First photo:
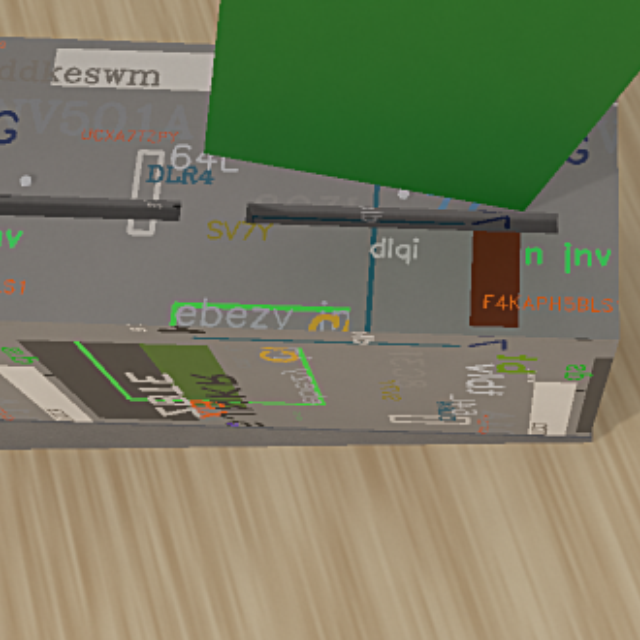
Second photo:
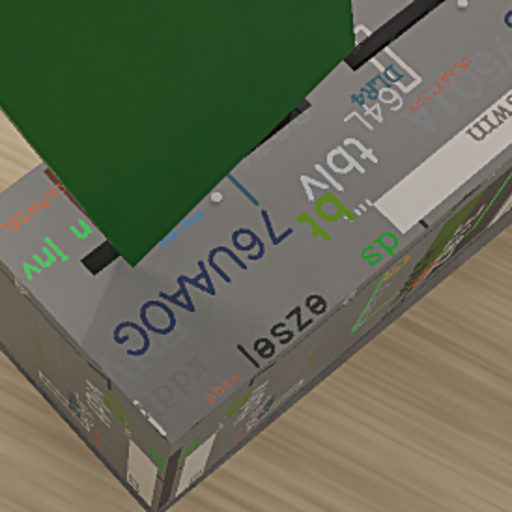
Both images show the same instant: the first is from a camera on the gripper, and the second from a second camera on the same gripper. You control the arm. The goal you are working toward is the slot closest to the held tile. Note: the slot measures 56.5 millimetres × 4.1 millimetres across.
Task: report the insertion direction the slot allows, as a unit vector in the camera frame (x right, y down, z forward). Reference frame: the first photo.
[-0.03, 0.28, 0.96]
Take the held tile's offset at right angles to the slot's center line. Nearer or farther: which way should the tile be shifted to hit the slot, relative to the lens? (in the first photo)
Nearer
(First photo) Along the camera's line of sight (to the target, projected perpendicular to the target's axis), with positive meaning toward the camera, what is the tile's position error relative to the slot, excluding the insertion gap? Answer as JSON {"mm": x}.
{"mm": -4.4}
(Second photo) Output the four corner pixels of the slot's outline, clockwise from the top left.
(79, 260), (297, 91), (312, 104), (94, 276)
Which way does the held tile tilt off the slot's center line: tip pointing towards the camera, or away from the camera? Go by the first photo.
away
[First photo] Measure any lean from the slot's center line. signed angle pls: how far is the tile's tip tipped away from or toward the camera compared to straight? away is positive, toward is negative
+9°
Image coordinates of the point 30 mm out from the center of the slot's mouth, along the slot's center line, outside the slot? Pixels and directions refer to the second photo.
(215, 82)
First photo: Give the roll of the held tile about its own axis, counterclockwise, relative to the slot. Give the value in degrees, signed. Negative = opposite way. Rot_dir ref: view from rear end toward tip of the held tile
0
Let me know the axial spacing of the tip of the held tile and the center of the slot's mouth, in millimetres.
8.6 mm
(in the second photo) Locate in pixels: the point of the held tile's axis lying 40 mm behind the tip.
(192, 37)
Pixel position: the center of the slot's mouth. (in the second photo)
(199, 180)
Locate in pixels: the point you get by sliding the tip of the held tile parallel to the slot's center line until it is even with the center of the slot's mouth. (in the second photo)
(230, 178)
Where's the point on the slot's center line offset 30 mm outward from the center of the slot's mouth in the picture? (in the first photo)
(388, 119)
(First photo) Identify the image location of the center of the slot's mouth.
(402, 218)
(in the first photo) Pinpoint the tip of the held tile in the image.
(371, 174)
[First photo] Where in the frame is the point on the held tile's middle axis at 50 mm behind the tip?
(446, 10)
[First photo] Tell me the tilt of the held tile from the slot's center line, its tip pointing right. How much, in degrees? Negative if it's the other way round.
-16
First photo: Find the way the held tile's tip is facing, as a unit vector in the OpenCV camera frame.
[-0.32, 0.17, 0.93]
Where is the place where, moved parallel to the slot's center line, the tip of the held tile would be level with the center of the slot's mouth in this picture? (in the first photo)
(376, 200)
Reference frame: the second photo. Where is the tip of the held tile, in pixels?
(236, 153)
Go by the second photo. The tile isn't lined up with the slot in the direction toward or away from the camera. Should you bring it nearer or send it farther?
Nearer
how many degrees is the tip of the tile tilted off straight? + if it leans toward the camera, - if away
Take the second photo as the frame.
-11°
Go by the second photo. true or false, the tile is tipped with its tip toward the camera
false
